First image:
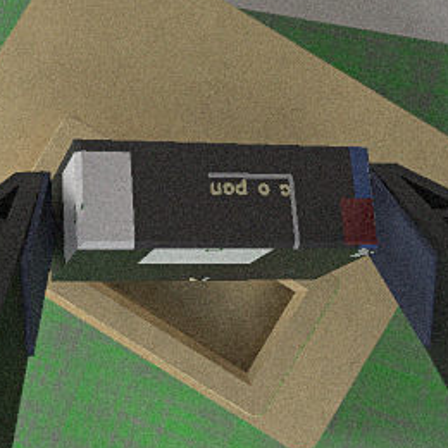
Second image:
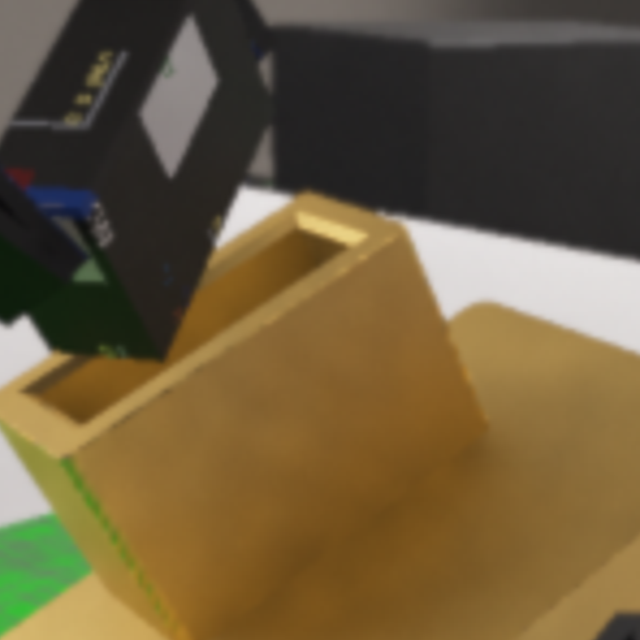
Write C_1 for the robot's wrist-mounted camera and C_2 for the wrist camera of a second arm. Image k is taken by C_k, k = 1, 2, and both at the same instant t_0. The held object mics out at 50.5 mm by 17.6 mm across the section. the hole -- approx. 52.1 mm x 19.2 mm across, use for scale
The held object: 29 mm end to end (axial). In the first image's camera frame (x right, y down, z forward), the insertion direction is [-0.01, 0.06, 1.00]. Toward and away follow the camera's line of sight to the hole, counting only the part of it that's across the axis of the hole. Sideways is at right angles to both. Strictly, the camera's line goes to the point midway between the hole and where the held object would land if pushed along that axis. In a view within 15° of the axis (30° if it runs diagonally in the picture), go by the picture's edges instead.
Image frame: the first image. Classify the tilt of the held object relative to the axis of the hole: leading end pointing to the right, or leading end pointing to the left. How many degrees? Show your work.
Leading end at [182, 235]
20 mm back along its center line: [215, 207]
If it were straight, that would be at [188, 236]
The difference has a component of 28.1 px to the right
At about 5.98 px/mm, that's 28.1 / 5.98 = 4.7 mm
Its rear end leans asin(4.7 / 20) = 14° that way, so its leading end points to the left
Answer: 14° left
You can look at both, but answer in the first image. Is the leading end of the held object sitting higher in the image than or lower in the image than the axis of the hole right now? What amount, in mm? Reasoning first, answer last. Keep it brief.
Leading end at [182, 235], hole at [162, 265]
Gap along the axis ≈ 15.9 mm
Pushed straight in, it lands at [179, 234]
Its miss has a component of 30.6 px toward the top of the picture
Scale that way ≈ 4.94 px/mm
Offset = 30.6 / 4.94 = 6.2 mm
Answer: 6.2 mm higher
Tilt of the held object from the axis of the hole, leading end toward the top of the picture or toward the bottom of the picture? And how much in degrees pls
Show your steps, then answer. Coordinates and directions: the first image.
Leading end at [182, 235]
20 mm back along its center line: [215, 207]
If it were straight, that would be at [188, 236]
The difference has a component of 28.5 px toward the top of the picture
At about 5.99 px/mm, that's 28.5 / 5.99 = 4.8 mm
Its rear end leans asin(4.8 / 20) = 14° that way, so its leading end points toward the bottom of the picture
Answer: 14° down
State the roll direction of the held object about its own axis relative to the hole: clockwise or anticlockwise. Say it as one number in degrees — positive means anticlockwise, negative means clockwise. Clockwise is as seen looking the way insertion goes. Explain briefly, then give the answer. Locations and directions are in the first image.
Across its leading end, its midline runs from [180, 194] to [185, 276]
Matched to the hole, that would run from [202, 201] to [162, 270]
So it's rolled about 33° anticlockwise
Answer: +33
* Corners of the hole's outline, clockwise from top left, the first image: [78, 158], [297, 292], [247, 374], [28, 238]
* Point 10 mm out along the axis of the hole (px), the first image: [163, 267]
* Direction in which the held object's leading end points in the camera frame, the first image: [-0.24, 0.30, 0.92]
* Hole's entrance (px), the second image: [194, 312]
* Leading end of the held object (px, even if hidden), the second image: [170, 230]
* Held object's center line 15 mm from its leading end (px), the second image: [132, 151]
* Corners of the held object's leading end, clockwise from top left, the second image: [176, 114], [269, 119], [162, 361], [60, 352]
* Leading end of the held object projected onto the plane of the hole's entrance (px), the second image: [217, 321]
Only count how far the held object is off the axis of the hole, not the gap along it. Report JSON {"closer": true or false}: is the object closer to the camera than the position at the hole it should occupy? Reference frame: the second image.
{"closer": true}
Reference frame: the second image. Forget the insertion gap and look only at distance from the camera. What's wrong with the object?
Too close to the camera.
